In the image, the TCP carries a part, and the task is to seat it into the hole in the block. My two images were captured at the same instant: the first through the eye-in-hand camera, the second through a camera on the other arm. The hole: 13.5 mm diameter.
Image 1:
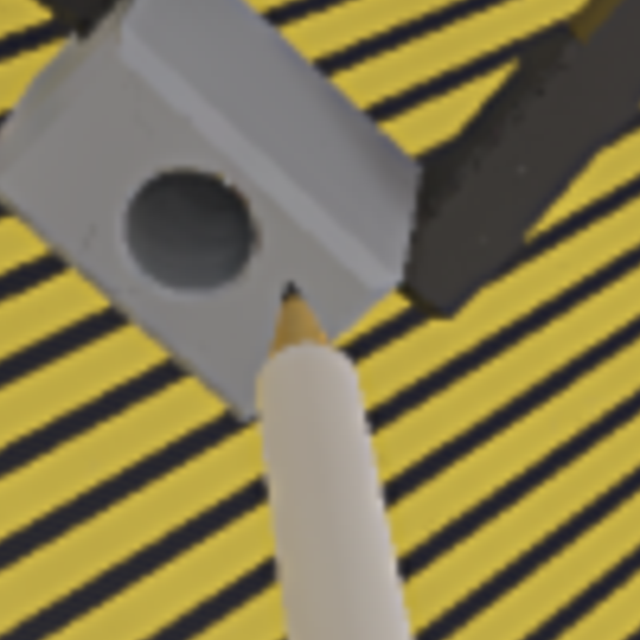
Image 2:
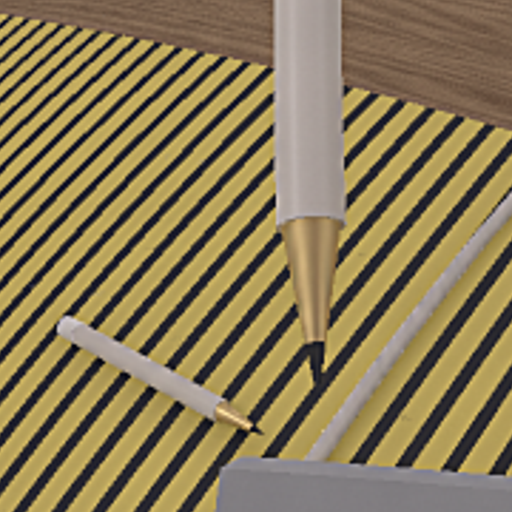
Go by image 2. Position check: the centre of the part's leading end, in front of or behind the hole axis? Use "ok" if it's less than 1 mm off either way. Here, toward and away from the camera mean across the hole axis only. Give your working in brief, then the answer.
Image 2: leading end at [317, 383], hole at [385, 477]
Image 1: leading end at [290, 286], hole at [187, 235]
Let g be the gap along the axis, d the offset away from image 2's camera, and s the offset to the right in image 2
s ≈ -10.3 mm
In image 2 it looks 11.0 mm out along the axis: 0.99 g - 0.15 d - 0.01 s = 11.0
In image 1 it looks 1.0 mm out along the axis: 0.42 g + 0.89 d - 0.16 s = 1.0
Solving: g = 10.2 mm, d = -5.5 mm
Final answer: in front
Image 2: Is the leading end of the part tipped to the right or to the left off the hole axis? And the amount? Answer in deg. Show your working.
Leading end at [317, 383]
50 mm back along its center line: [307, 30]
If it were straight, that would be at [369, 45]
The difference has a component of 62.5 px to the left
At about 7.19 px/mm, that's 62.5 / 7.19 = 8.7 mm
Its tail end leans asin(8.7 / 50) = 10° that way, so its leading end points to the right
Final answer: right, 10°
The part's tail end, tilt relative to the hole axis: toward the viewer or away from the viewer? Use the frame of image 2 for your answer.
toward
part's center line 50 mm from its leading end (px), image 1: [336, 562]
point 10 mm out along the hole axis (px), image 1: [171, 275]
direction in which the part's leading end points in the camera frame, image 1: [-0.11, -0.43, 0.89]
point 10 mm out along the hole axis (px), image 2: [394, 403]
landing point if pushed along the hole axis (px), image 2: [307, 462]
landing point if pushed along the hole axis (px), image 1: [302, 244]
